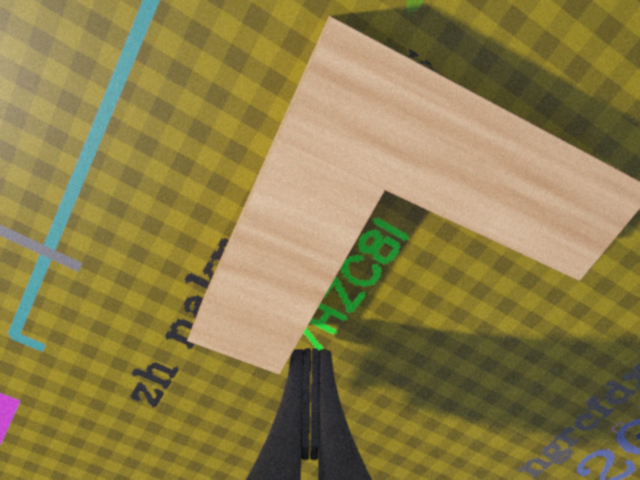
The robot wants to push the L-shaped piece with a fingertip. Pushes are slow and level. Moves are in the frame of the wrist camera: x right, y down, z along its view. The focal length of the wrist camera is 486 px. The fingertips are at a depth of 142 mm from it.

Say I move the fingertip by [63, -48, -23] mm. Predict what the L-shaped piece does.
It slides, and turns counterclockwise by about 20° (seen from above).

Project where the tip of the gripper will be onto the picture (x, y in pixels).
[565, 182]

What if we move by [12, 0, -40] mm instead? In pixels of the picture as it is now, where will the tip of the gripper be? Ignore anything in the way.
[364, 400]
